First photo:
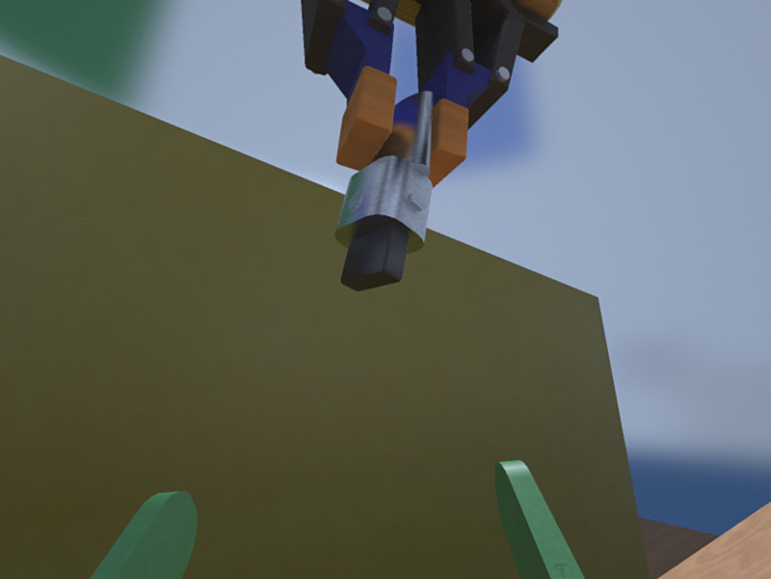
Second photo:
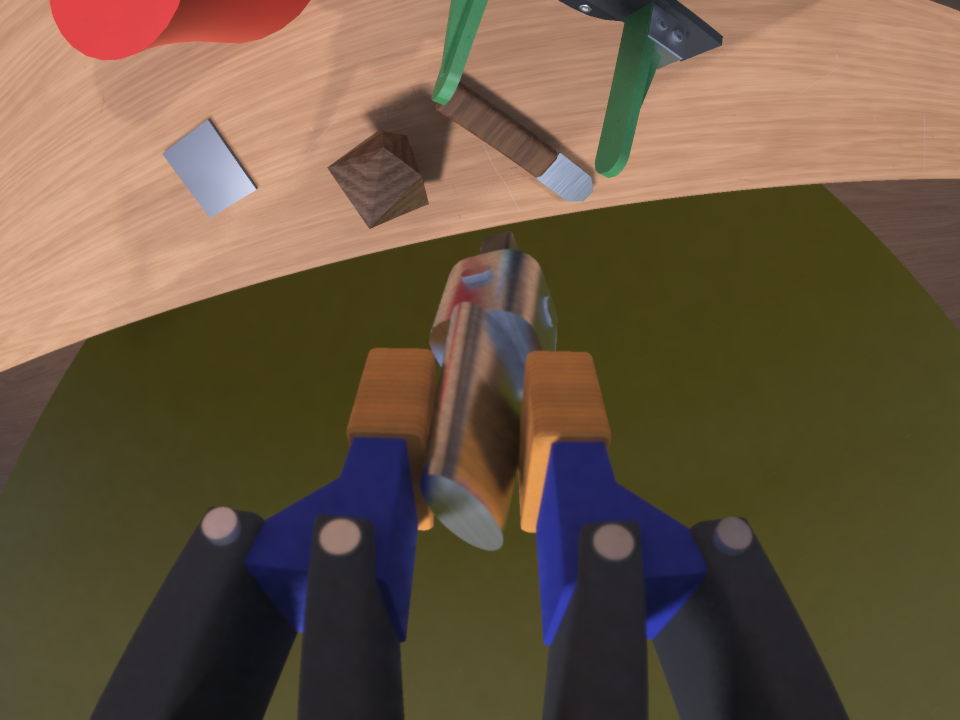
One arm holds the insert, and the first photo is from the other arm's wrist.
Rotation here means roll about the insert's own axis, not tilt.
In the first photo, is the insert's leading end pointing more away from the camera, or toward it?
Toward
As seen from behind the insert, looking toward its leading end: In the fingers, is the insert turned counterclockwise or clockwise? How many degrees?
22 degrees counterclockwise
